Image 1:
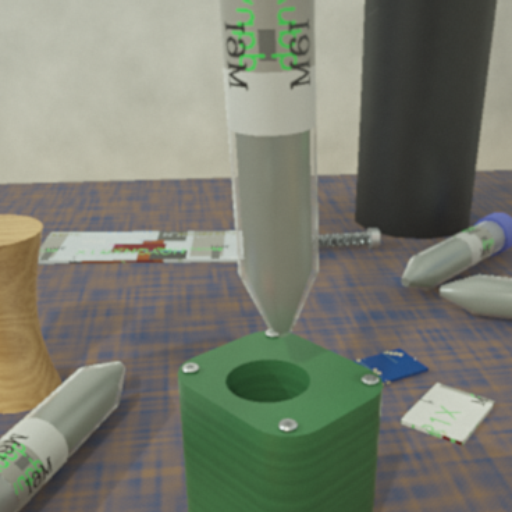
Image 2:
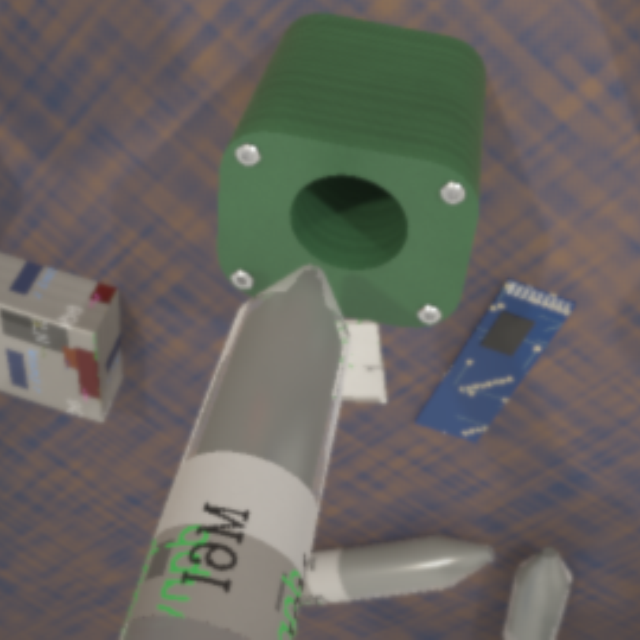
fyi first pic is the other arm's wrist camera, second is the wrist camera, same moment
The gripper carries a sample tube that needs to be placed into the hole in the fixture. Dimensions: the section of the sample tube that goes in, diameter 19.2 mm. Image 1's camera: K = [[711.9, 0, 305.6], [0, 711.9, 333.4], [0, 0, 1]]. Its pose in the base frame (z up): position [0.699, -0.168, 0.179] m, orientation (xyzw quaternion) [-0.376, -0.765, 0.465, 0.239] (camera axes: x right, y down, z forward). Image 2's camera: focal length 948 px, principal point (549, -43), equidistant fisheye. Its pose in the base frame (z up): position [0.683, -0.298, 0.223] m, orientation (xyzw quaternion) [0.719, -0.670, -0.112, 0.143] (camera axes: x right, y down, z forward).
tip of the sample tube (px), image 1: (281, 332)
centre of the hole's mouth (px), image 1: (268, 380)
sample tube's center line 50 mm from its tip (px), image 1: (272, 133)
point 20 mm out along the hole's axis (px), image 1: (267, 311)
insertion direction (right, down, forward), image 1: [-0.02, 0.89, 0.45]
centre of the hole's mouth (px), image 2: (348, 224)
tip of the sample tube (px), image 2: (311, 275)
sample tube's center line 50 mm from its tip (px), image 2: (249, 489)
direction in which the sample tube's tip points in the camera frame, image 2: [-0.03, -0.30, 0.95]
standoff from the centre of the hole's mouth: 15.4 mm
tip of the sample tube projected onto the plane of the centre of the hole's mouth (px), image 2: (326, 223)
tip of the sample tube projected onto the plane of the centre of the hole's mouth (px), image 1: (281, 384)

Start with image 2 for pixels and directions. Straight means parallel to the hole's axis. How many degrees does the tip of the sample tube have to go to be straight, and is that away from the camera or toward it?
4°, toward the camera

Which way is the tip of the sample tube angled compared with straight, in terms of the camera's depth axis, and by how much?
Away from the camera, 4°

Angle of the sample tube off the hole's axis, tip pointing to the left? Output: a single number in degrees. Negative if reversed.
-1

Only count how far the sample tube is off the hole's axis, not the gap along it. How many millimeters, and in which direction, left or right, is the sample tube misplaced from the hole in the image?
4.1 mm, left

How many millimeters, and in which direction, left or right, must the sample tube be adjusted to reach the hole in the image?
4.1 mm, right
